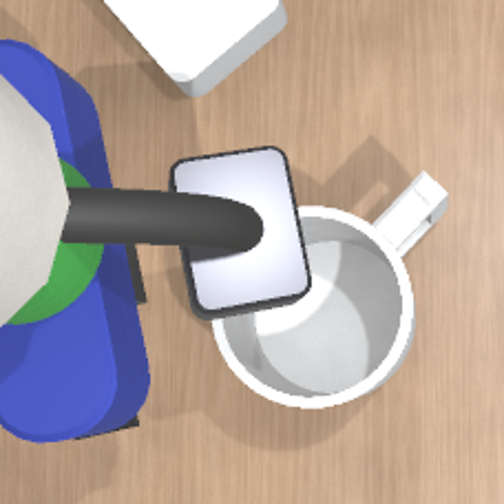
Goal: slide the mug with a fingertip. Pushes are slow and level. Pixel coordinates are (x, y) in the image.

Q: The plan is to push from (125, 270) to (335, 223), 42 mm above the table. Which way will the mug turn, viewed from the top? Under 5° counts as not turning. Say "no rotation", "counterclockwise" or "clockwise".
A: clockwise
